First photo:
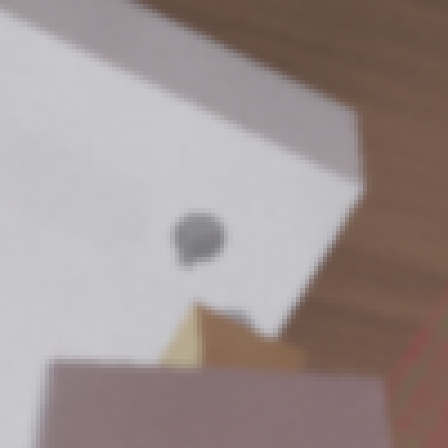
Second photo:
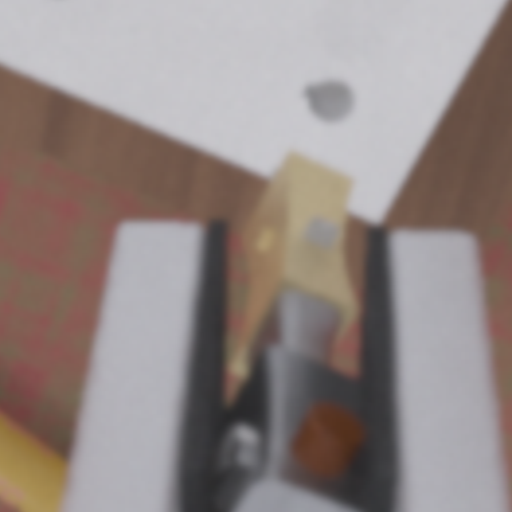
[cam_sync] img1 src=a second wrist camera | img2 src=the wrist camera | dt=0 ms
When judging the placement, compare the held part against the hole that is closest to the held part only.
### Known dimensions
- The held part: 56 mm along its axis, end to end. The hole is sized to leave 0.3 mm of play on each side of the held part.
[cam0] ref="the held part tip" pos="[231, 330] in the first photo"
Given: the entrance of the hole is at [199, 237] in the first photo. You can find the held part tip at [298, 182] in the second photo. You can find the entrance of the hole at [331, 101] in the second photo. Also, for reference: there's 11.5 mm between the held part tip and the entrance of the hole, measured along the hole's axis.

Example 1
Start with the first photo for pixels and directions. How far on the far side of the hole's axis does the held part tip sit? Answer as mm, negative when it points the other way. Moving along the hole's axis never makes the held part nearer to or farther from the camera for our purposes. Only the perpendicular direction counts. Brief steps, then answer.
The first photo: tip at [231, 330], hole at [199, 237]
The second photo: tip at [298, 182], hole at [331, 101]
Let g be the gap along the axis, d the offset away from the first photo's camera, and s the offset to the right in the first photo
s ≈ 3.1 mm
In the first photo it looks 7.6 mm out along the axis: 0.42 g + 0.91 d - 0.02 s = 7.6
In the second photo it looks -3.2 mm across the axis (right is positive): -1.0 d - 0.02 s = -3.2
Solving: g = 11.4 mm, d = 3.1 mm
=> 3.1

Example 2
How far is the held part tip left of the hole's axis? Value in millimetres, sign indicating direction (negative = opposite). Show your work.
Tip at [231, 330], hole at [199, 237]
Gap along the axis ≈ 11.5 mm
Pushed straight in, it lands at [232, 271]
Its miss has a component of 35.3 px right
Scale that way ≈ 11.38 px/mm
Offset = 35.3 / 11.38 = 3.1 mm
=> -3.1

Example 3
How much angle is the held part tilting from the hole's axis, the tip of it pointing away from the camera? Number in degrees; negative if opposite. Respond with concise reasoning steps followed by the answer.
If it were straight, the held part would be seen about 27° from end-on
It's seen about 27° from end-on
Its tail end leans 27 - 27 = 0°
=> 0
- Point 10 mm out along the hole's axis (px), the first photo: [196, 288]
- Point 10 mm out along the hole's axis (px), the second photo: [331, 146]
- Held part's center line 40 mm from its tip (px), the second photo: [290, 422]
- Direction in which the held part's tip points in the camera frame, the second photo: [0.04, -0.59, 0.80]
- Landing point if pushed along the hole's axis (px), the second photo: [300, 129]

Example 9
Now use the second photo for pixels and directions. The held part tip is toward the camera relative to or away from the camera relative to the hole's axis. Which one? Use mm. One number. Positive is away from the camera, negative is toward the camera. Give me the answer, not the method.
3.1

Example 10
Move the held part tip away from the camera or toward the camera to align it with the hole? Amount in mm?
Toward, 3.1 mm
